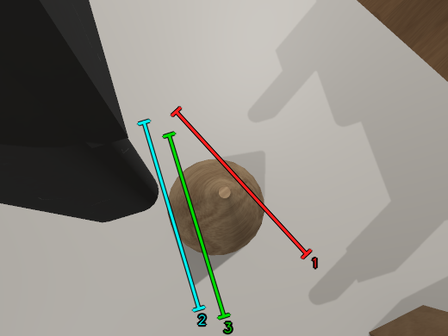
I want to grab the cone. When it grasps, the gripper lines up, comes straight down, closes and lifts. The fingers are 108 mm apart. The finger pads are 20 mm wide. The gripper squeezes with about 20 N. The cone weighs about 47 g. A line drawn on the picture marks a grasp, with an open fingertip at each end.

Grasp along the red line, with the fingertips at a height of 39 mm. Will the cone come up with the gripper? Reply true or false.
false
